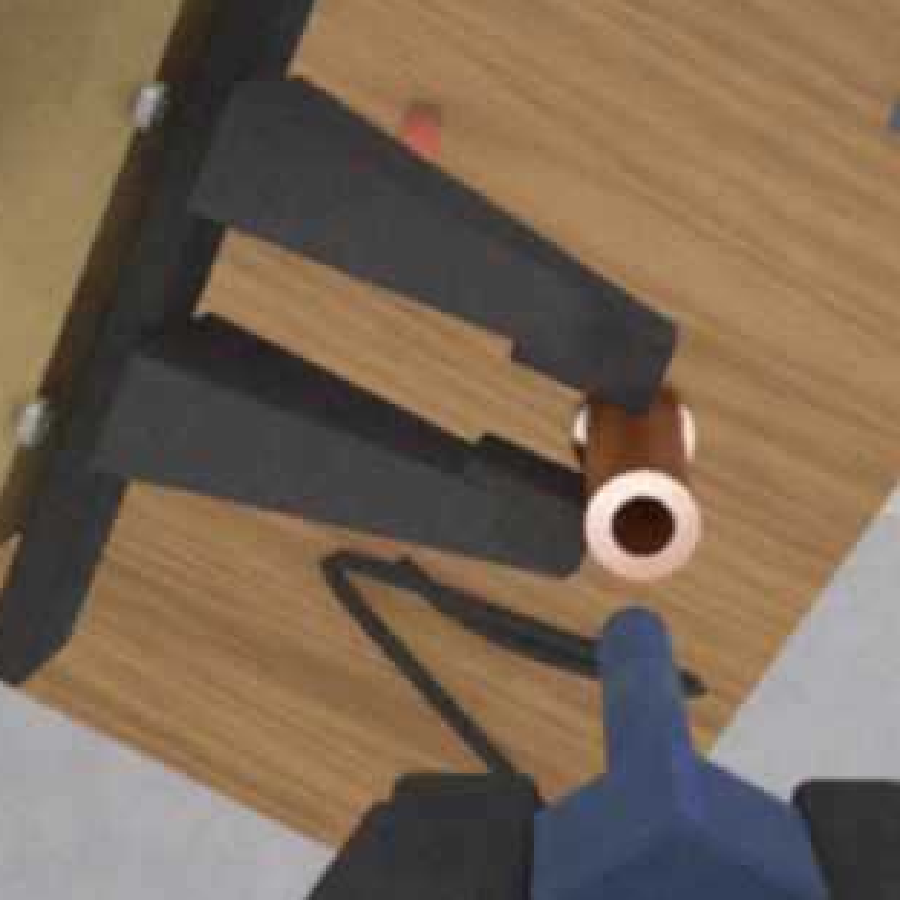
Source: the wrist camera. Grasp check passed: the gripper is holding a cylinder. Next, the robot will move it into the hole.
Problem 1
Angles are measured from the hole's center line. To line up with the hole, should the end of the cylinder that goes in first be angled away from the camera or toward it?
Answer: toward

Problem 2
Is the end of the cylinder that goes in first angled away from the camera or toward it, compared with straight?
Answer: away

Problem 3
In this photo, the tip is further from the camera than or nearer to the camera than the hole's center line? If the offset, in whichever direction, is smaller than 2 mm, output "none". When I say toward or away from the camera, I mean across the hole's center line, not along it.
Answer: none

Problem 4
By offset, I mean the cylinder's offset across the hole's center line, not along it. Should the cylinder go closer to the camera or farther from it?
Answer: Farther

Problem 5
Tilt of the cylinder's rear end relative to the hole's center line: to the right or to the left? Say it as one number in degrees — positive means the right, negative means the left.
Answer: 1

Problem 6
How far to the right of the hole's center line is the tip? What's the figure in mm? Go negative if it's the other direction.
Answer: -1.6
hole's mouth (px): (643, 526)
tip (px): (634, 642)
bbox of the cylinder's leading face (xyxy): [598, 606, 670, 677]
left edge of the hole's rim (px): (610, 528)
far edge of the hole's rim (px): (645, 557)
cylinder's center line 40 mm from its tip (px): (661, 837)
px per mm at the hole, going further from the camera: 10.0
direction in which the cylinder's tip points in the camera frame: [0.00, -0.04, 1.00]
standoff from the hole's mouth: 28.7 mm
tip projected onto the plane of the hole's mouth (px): (624, 511)
